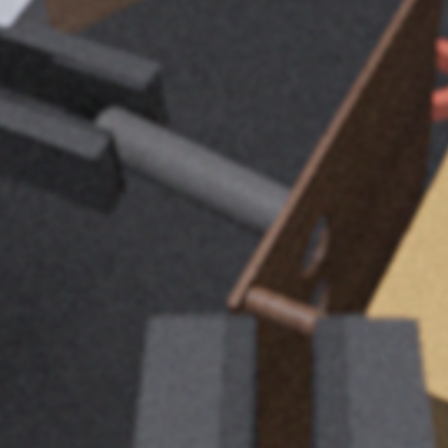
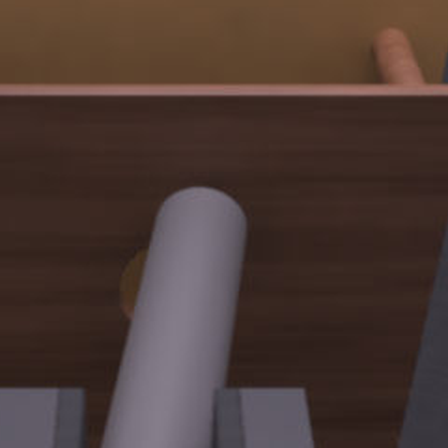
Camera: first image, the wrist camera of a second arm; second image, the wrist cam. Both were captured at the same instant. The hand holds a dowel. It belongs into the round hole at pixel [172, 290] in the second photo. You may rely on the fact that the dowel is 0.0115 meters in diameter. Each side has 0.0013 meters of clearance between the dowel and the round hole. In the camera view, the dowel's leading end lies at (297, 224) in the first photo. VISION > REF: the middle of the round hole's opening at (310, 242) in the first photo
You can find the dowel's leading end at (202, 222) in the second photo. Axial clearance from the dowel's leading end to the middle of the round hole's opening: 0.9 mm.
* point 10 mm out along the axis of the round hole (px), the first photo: (268, 226)
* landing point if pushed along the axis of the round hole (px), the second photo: (202, 219)
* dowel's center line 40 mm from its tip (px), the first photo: (146, 150)
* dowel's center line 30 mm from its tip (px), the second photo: (171, 383)
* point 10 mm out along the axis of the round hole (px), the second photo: (174, 335)
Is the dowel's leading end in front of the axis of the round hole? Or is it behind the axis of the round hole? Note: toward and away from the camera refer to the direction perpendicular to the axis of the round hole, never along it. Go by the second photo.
in front
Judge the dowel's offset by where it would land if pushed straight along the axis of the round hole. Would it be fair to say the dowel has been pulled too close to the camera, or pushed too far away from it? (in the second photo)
pulled
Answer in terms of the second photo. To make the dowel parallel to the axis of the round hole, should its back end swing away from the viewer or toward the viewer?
toward
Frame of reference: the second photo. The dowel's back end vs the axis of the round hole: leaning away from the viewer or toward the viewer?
away
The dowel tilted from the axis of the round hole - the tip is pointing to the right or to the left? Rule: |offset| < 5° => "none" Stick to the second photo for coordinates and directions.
right
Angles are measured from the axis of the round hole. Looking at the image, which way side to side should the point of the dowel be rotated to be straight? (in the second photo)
Left
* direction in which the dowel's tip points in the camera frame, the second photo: [0.14, -0.74, 0.66]
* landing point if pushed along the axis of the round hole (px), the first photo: (301, 226)
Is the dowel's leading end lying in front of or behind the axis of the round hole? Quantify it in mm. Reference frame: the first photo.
in front, 11 mm
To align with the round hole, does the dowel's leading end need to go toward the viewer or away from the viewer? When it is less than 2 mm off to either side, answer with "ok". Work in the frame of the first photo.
away
